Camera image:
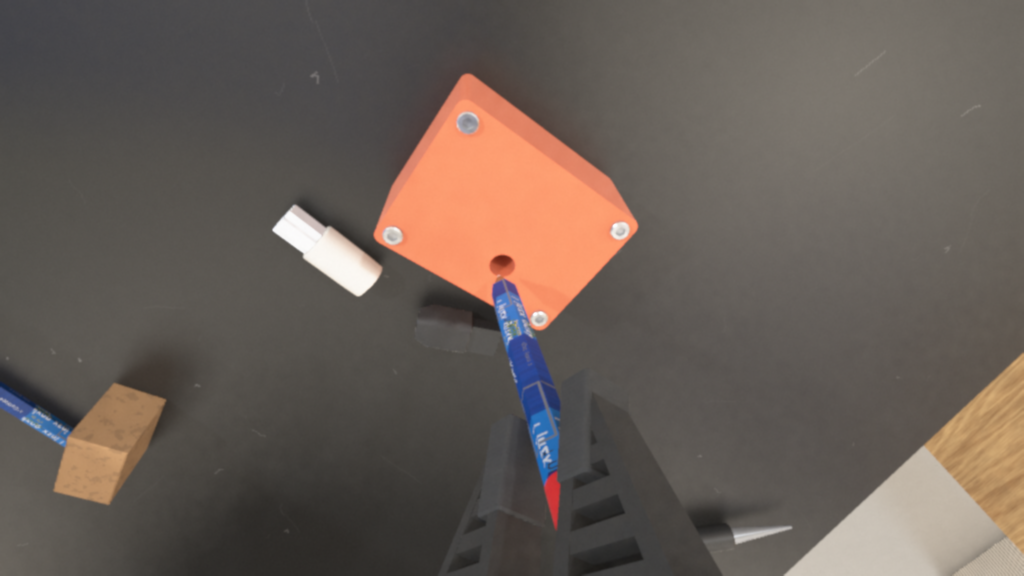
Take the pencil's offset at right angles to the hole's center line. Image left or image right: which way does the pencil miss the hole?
Image left

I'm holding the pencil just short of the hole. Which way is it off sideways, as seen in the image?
Left.

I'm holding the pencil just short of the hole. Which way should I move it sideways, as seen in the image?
Right.

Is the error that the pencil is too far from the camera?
No

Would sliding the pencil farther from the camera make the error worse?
No

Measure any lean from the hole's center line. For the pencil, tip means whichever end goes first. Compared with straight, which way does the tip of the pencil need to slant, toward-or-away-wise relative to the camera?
Toward the camera

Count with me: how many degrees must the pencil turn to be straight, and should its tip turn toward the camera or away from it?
6 degrees, toward the camera.

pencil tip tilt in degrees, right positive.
-7

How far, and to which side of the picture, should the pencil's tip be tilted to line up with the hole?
7° to the right

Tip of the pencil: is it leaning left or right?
Left.
